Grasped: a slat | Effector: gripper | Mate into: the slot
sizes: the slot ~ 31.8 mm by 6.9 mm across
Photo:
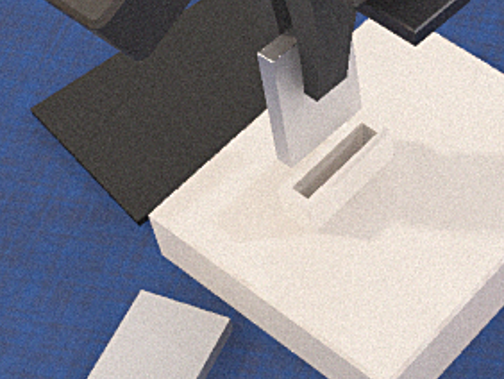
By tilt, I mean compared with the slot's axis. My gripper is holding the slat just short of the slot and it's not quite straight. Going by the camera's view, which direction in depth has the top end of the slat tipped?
Away from the camera
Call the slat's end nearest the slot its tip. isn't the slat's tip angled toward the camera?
yes
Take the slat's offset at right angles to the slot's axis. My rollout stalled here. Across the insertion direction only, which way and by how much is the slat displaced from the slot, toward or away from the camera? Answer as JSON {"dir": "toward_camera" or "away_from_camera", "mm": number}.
{"dir": "away_from_camera", "mm": 3.9}
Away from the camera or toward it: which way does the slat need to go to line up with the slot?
toward
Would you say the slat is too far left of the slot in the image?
Yes
